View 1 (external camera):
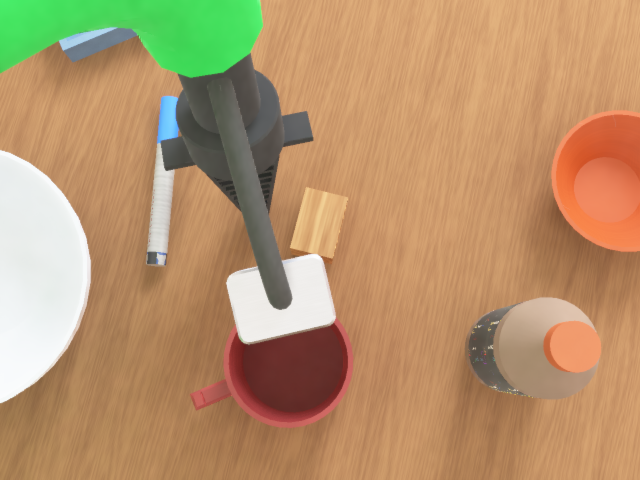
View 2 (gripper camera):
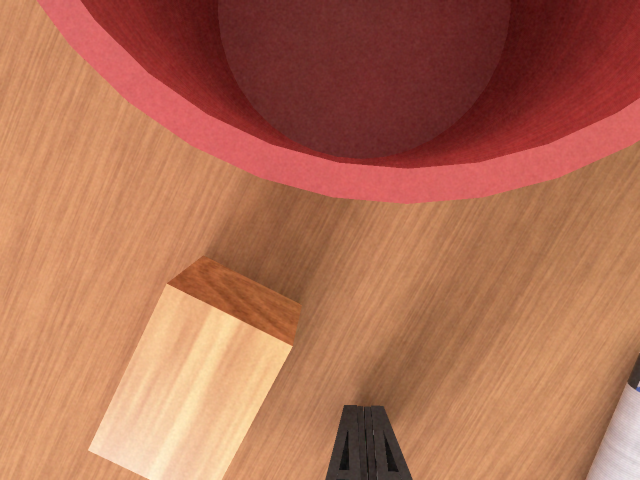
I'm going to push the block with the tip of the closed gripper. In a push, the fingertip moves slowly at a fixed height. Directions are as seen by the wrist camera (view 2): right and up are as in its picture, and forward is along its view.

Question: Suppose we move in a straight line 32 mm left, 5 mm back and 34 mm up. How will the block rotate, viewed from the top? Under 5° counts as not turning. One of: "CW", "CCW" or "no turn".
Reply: CCW
